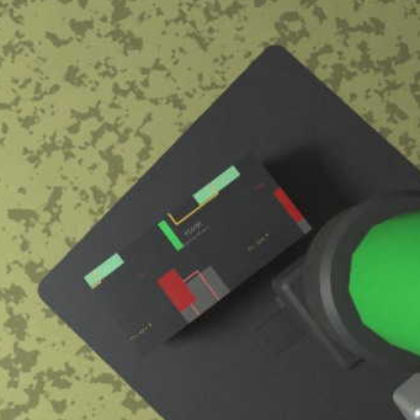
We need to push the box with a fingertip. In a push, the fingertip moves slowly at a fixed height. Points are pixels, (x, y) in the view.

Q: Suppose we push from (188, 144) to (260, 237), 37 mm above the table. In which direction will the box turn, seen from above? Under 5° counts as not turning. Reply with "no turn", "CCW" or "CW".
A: CW
